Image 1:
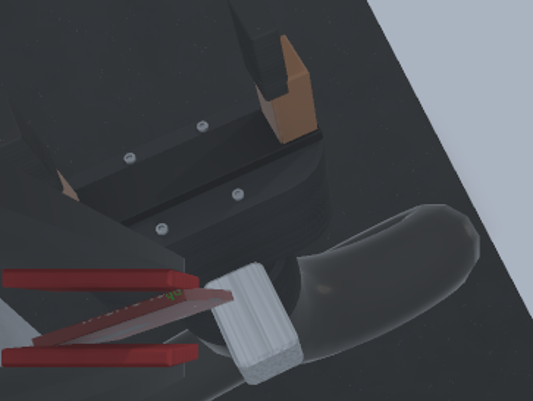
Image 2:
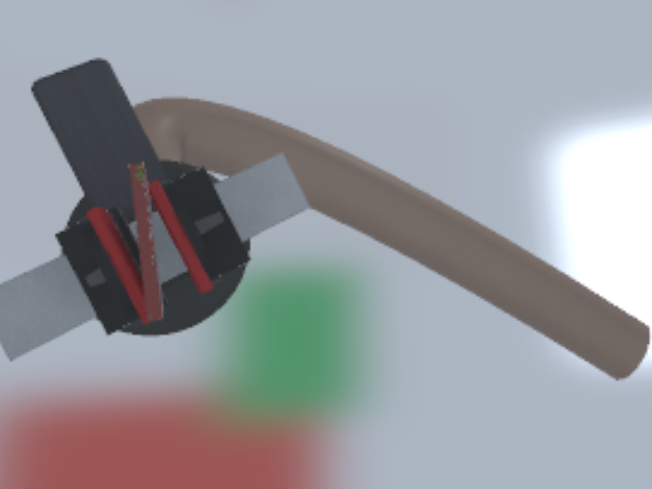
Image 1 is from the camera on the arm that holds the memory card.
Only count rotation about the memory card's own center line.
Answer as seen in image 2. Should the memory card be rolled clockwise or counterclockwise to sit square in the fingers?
Counterclockwise
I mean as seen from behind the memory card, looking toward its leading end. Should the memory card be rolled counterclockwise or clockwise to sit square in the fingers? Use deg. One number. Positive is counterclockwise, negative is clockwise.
-19
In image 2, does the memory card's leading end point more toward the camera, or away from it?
Toward
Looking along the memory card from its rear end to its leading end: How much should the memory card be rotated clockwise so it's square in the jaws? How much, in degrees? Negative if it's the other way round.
19
